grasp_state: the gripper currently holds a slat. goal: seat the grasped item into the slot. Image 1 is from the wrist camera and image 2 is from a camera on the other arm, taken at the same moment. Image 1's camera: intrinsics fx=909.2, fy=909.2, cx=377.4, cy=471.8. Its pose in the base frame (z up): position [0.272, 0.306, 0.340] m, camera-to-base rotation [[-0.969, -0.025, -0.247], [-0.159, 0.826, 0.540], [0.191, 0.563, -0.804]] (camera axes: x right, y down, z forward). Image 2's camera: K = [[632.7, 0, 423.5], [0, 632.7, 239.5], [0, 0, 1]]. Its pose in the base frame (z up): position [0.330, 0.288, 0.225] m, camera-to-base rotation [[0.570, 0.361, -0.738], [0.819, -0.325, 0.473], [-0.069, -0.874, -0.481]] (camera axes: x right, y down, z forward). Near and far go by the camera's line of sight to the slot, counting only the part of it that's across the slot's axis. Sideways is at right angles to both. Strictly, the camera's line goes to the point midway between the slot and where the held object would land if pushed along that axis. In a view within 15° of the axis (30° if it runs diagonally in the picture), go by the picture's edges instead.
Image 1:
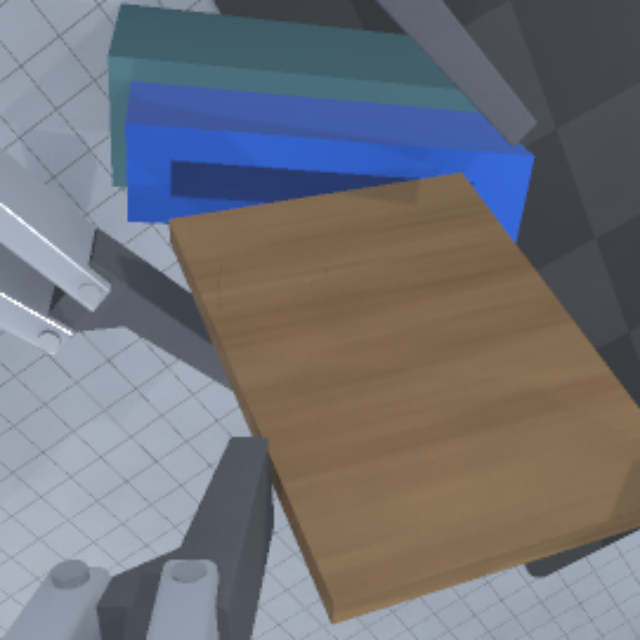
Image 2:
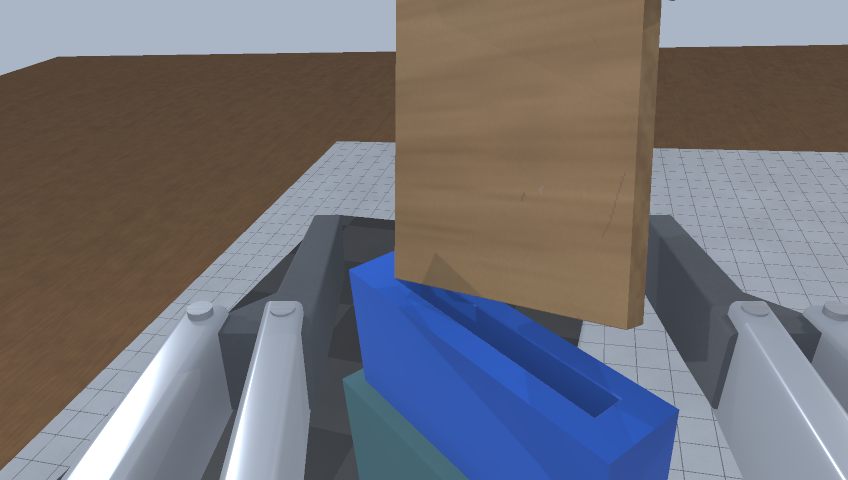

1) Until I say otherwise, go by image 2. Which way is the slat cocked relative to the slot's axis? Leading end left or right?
Left

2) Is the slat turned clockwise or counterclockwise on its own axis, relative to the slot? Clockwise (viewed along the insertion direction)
Counterclockwise

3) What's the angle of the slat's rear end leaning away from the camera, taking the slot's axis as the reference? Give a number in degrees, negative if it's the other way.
22

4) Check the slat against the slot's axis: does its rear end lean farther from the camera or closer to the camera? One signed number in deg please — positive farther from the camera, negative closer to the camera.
22

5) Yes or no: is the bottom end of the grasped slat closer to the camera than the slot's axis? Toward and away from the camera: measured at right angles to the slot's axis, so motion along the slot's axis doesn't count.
Yes

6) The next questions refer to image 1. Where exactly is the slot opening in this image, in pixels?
(326, 189)

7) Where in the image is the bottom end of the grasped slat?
(321, 206)

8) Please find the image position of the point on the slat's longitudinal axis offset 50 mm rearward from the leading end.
(411, 359)

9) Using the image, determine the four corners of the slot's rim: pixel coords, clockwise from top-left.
(171, 161), (473, 183), (467, 215), (171, 197)

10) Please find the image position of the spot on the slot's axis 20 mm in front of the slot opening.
(340, 218)

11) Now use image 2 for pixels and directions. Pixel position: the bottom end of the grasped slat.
(499, 298)

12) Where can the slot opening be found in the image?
(491, 329)

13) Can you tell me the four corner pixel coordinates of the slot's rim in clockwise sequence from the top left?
(396, 279), (419, 269), (620, 398), (594, 416)

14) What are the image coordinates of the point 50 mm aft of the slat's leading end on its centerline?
(505, 80)

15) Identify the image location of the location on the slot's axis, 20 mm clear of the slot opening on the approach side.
(490, 260)

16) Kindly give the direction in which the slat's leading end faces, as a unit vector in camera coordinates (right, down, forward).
[-0.01, 0.99, 0.13]

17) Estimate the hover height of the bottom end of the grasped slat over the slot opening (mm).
10 mm

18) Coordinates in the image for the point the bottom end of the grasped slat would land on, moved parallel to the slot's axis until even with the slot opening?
(500, 333)

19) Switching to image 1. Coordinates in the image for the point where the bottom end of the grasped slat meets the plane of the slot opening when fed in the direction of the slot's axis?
(315, 191)

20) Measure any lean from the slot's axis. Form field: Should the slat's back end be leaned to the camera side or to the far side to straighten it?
The back end should be leaned 22° to the camera side.

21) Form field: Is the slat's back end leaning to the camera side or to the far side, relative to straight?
The back end leans 22° to the far side.

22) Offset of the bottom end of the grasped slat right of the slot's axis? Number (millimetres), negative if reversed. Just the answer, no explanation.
-2
